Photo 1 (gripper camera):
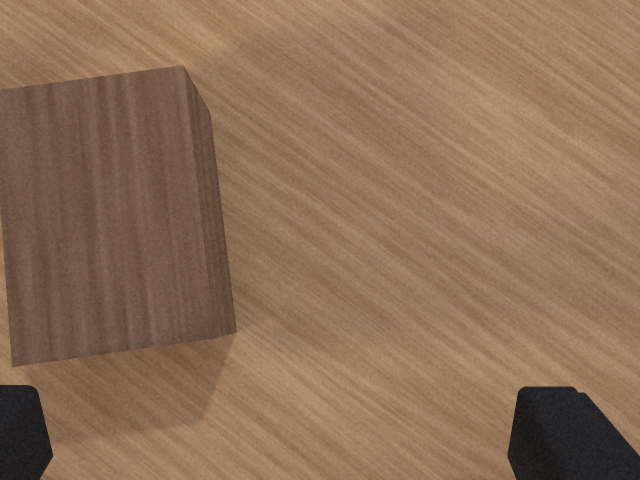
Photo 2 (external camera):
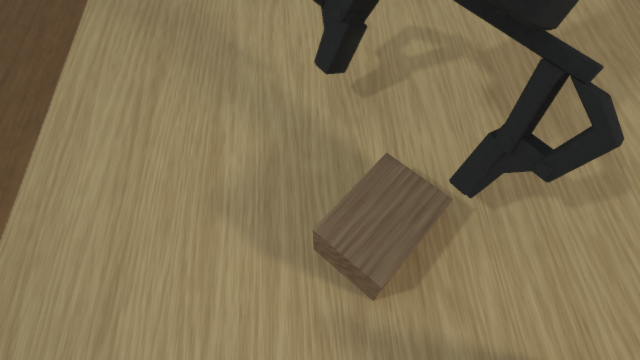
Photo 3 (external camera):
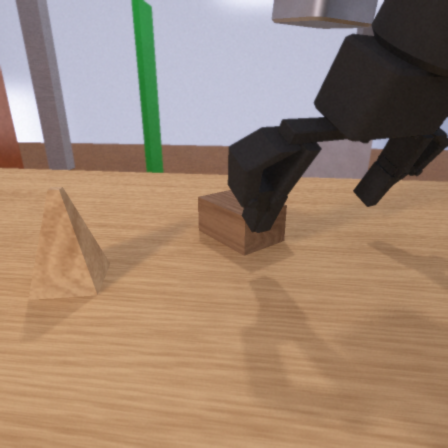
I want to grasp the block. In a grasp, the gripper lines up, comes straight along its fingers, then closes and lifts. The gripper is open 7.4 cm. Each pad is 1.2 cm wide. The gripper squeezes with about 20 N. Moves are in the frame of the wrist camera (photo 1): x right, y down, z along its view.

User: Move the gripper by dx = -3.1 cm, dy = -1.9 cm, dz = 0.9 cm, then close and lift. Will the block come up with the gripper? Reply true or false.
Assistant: true
